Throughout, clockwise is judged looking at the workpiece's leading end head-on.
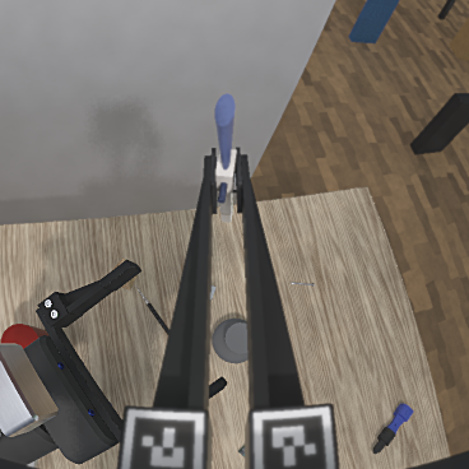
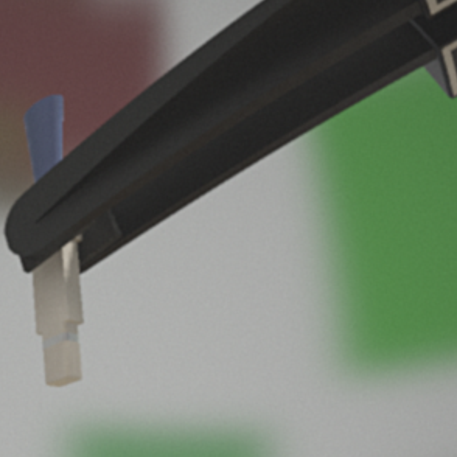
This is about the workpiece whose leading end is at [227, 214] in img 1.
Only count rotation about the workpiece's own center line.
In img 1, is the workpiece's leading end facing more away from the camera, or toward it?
away

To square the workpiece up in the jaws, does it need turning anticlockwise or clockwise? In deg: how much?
9° clockwise
